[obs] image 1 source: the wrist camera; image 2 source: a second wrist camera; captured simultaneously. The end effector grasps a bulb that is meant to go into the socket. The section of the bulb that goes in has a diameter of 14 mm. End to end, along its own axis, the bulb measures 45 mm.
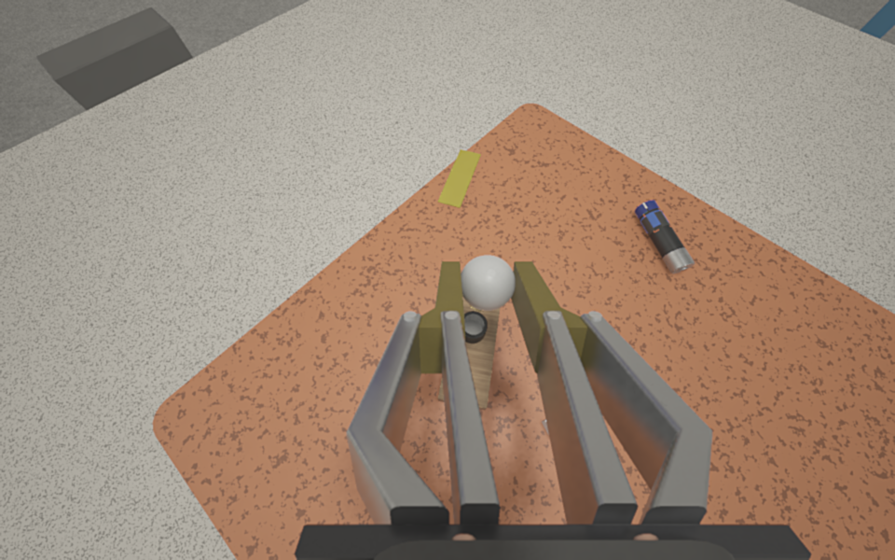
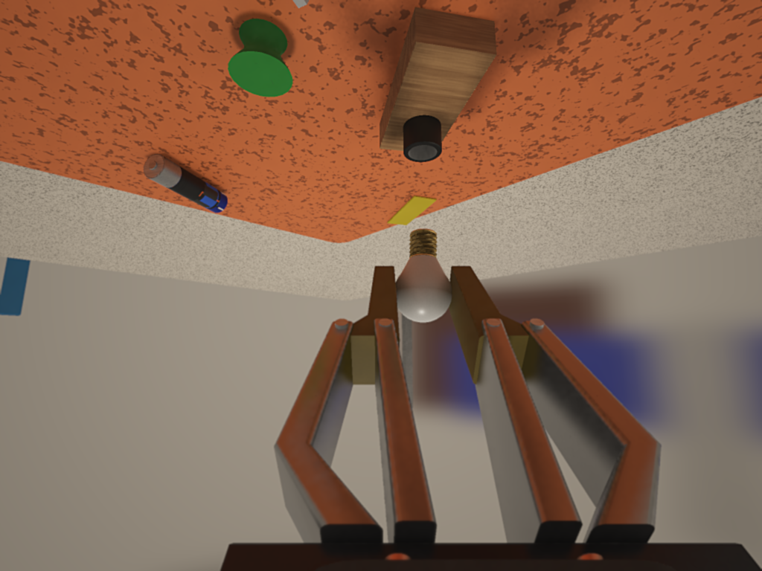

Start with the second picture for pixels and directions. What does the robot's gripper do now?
Tilt the bulb's tail end 5 deg further from the camera, pivoting on its leading end. Shift the bulb 0.5 mm to the right and 0.5 mm nearer to the camera. Then slide it straight in.
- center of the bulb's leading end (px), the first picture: (479, 300)
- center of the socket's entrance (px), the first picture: (473, 324)
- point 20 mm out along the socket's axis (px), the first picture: (475, 314)
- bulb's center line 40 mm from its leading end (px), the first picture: (489, 276)
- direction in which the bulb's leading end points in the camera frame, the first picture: [-0.04, 0.34, 0.94]
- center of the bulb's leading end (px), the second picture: (423, 233)
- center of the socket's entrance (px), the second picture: (422, 152)
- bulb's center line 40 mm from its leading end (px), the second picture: (422, 311)
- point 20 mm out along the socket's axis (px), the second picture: (423, 188)
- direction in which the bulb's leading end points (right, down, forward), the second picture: [0.04, -0.96, 0.26]
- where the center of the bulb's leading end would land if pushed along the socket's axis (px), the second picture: (421, 153)
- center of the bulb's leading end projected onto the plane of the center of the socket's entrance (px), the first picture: (474, 323)
